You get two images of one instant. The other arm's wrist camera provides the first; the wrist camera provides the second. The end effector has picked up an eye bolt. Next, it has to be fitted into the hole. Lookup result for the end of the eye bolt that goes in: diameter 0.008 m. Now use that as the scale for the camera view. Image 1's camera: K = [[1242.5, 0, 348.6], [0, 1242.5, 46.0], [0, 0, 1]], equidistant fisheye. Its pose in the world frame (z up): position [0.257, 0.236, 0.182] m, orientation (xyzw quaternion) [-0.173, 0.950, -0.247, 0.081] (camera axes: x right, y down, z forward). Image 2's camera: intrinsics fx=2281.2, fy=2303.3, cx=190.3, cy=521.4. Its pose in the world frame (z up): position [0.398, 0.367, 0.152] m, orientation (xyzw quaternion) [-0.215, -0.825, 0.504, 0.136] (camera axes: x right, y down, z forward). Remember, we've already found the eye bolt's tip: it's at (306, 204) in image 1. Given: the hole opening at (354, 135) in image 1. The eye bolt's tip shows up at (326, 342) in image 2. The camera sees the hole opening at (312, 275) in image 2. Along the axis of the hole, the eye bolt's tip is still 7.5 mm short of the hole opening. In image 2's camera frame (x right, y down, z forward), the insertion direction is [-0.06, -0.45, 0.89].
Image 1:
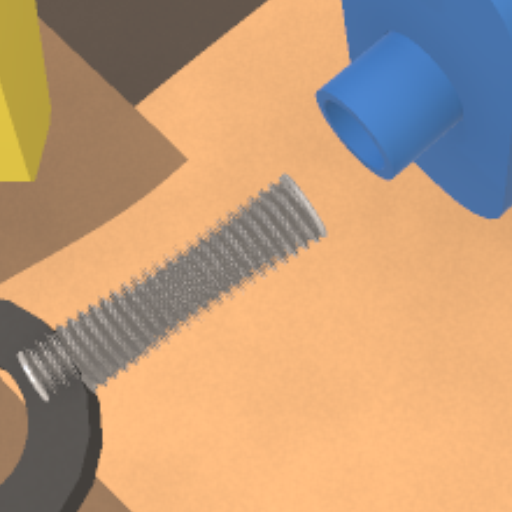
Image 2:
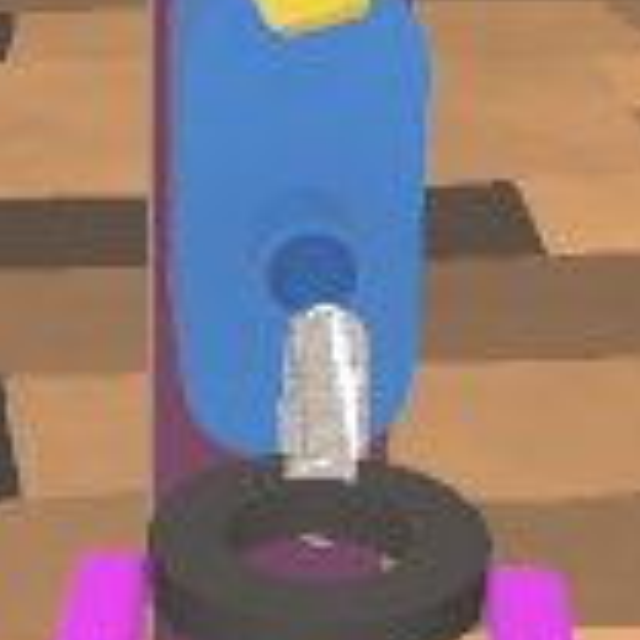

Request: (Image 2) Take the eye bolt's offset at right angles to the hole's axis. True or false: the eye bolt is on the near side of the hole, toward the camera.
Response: False

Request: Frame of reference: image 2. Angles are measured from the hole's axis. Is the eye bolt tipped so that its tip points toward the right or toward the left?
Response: Its tip points toward the right.

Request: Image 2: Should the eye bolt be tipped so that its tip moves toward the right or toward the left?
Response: Its tip should move toward the left.
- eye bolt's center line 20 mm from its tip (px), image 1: (140, 315)
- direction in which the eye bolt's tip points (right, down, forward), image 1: [0.82, -0.54, 0.20]
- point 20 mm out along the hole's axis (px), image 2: (335, 355)
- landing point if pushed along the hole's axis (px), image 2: (318, 312)
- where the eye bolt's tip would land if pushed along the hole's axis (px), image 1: (361, 157)
